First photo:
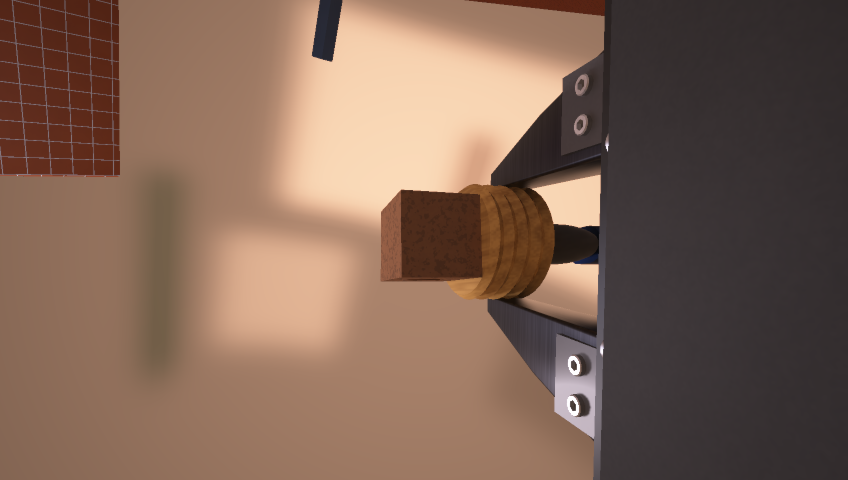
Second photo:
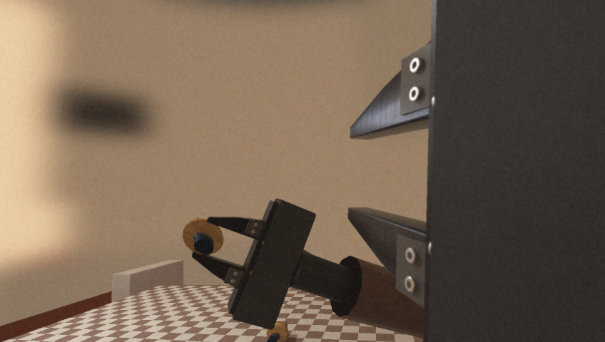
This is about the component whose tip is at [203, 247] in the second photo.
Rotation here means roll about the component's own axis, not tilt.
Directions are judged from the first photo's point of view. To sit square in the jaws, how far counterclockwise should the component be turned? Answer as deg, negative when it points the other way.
-8
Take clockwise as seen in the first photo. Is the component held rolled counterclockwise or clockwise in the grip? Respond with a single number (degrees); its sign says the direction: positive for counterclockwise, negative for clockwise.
8
